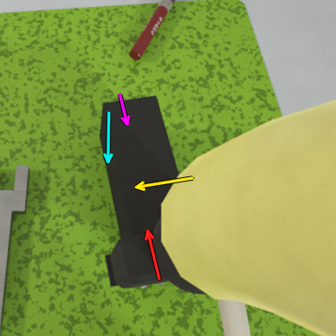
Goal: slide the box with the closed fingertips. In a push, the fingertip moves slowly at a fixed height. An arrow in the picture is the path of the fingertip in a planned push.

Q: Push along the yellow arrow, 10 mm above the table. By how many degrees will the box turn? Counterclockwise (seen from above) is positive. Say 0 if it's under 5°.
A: 0
